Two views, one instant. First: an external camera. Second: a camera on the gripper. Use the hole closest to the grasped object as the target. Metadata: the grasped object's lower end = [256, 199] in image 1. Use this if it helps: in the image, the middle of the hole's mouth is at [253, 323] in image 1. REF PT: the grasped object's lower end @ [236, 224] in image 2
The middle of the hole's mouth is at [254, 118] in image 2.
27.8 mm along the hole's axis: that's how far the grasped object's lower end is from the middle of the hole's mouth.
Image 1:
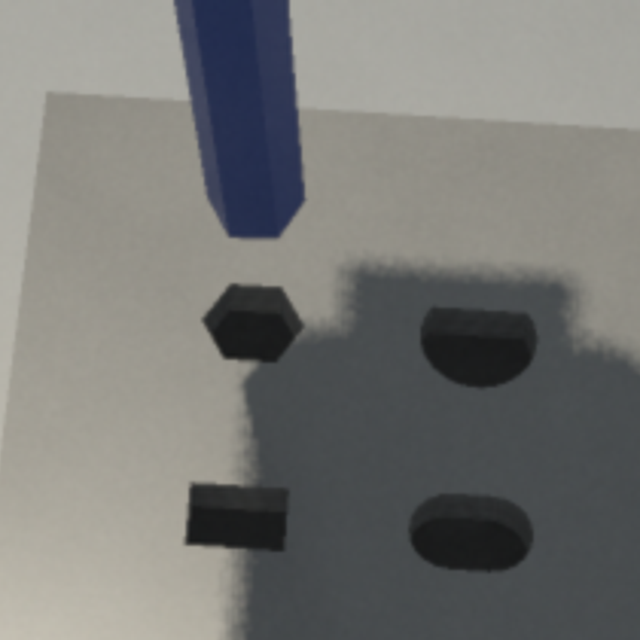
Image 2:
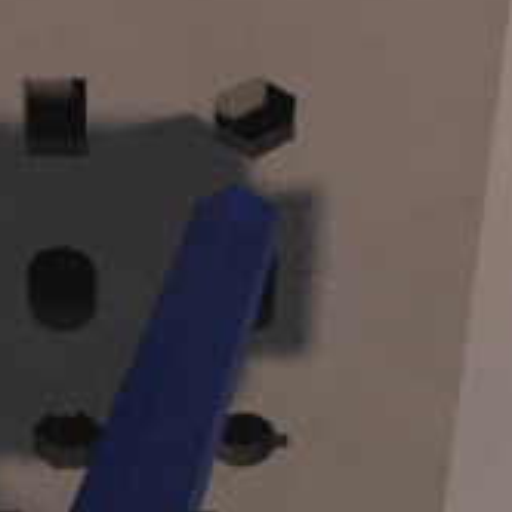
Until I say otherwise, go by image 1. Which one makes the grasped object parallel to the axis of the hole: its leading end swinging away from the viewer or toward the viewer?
Toward
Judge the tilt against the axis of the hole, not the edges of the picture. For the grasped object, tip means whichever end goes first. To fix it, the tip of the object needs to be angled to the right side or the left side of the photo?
It needs to be angled to the left side.
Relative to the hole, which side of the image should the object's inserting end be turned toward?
Left
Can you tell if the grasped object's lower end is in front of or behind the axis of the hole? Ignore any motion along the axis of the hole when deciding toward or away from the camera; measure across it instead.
In front
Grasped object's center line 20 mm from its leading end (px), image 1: [244, 105]
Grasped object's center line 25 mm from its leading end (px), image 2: [199, 331]
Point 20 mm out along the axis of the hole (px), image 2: [264, 190]
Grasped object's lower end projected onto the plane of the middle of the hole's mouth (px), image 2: [226, 119]
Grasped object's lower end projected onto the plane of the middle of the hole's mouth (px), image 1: [252, 349]
